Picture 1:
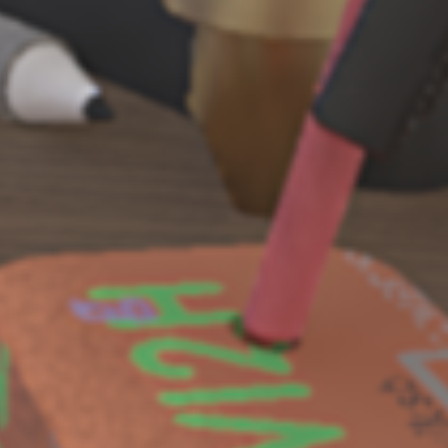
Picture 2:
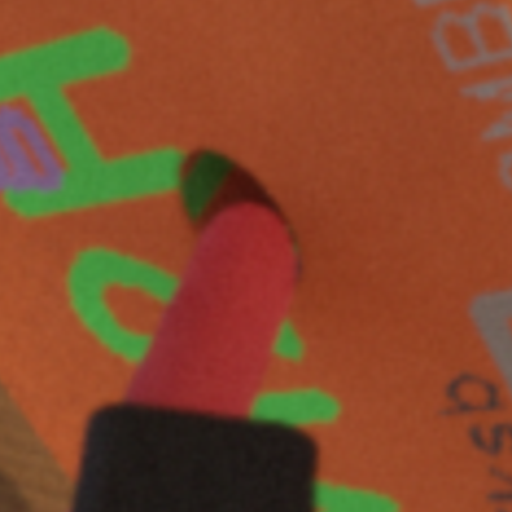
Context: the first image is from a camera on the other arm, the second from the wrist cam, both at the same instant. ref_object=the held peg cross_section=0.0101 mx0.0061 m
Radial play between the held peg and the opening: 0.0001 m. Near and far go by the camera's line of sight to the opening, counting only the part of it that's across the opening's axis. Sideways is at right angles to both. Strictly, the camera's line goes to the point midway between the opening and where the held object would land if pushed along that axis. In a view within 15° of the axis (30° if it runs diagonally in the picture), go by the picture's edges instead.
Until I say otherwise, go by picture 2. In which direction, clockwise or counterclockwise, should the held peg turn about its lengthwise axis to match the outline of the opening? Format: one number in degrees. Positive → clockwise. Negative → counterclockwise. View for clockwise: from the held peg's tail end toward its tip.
-37.1
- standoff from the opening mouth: 1 mm
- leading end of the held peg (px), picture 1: (270, 331)

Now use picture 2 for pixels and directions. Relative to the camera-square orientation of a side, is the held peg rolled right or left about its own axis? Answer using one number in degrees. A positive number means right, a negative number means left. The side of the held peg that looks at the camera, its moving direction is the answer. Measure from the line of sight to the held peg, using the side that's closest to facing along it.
-8.6
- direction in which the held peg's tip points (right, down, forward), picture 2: [0.13, -0.36, 0.92]

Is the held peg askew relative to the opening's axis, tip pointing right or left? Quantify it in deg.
5.2° left

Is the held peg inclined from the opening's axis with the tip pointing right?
no

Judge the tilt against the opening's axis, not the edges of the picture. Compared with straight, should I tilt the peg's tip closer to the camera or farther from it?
Closer to the camera.
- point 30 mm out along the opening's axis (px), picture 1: (292, 50)

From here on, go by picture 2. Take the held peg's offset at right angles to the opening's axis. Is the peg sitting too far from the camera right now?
Yes
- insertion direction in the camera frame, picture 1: [-0.05, 0.91, 0.42]
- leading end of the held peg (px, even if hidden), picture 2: (244, 272)
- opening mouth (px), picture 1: (264, 332)
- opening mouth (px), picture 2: (236, 224)

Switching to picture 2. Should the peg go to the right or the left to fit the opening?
It should go to the left.
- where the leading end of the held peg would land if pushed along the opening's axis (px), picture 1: (269, 342)
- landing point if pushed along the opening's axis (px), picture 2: (252, 260)
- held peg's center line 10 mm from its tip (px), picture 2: (203, 371)

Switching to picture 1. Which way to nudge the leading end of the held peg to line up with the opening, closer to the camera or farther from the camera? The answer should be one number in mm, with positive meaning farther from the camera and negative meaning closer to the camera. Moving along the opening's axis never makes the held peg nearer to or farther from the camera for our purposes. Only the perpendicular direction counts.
3
